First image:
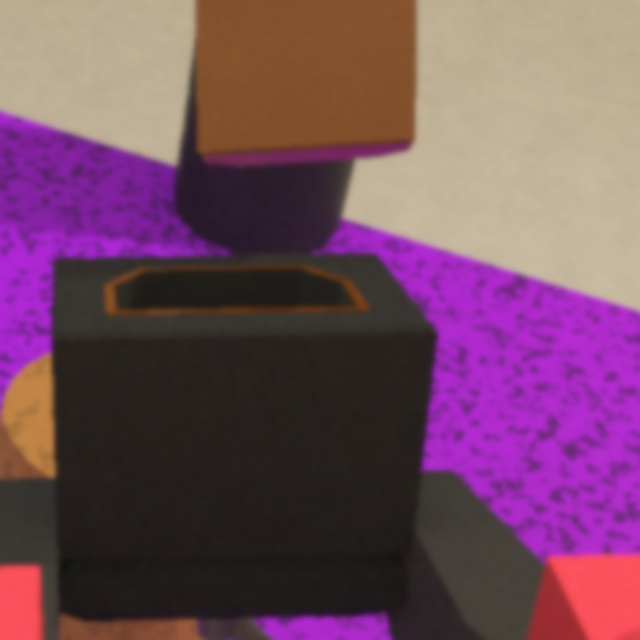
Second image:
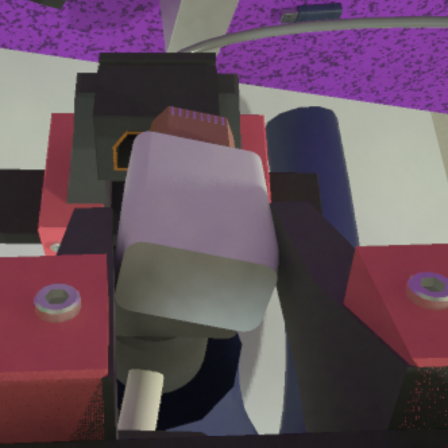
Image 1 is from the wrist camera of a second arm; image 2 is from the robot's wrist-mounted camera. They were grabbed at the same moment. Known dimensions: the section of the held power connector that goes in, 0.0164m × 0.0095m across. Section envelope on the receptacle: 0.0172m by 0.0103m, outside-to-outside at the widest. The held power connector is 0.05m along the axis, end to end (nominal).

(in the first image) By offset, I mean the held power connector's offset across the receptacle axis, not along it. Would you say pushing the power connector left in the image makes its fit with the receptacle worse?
No

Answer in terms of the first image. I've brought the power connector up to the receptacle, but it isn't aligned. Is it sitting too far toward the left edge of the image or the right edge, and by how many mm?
The right edge, 5.4 mm

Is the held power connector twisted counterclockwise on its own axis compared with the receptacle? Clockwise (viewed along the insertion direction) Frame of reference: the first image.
No

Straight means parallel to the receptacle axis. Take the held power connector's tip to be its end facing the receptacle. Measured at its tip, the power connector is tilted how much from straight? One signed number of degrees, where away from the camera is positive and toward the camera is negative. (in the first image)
-17°

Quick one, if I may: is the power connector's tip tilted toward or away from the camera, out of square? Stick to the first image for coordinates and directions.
Toward

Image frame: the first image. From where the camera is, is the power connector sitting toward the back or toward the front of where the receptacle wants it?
back

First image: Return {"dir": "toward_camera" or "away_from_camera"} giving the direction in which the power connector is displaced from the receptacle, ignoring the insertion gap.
{"dir": "away_from_camera"}

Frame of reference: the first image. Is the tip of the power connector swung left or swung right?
It's swung right.

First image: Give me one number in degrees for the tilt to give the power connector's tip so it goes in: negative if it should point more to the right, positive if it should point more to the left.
+4°

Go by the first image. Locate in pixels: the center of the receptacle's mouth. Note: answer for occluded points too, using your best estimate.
[229, 288]

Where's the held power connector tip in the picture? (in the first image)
[306, 155]

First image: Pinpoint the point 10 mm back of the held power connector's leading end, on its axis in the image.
[305, 22]

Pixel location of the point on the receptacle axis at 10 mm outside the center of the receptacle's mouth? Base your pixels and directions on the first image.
[235, 149]

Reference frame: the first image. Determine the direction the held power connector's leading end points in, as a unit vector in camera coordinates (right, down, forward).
[0.04, 0.98, 0.21]

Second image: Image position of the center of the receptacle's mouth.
[155, 151]

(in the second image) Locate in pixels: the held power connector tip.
[191, 133]

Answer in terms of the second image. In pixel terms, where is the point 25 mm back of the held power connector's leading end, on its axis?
[192, 196]

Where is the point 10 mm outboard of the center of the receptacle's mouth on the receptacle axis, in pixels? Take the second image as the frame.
[154, 185]

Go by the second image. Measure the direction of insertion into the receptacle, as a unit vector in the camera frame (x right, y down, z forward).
[0.04, -0.79, 0.62]

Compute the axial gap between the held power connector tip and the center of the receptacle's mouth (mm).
7.1

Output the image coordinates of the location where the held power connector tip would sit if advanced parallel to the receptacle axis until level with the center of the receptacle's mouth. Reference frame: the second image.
[191, 109]

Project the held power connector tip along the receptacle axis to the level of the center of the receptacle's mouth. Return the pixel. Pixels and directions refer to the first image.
[301, 245]

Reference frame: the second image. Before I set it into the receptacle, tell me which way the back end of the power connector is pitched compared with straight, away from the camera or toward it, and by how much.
Toward the camera by 17°

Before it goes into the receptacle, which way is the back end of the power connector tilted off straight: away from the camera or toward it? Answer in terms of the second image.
The back end is tilted 17° toward the camera.
